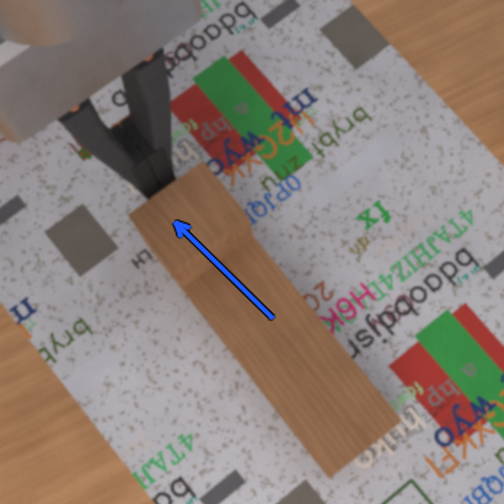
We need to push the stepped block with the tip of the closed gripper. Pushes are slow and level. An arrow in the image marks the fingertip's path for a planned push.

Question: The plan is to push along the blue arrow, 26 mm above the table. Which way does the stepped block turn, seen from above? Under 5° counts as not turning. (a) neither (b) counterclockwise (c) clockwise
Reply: a
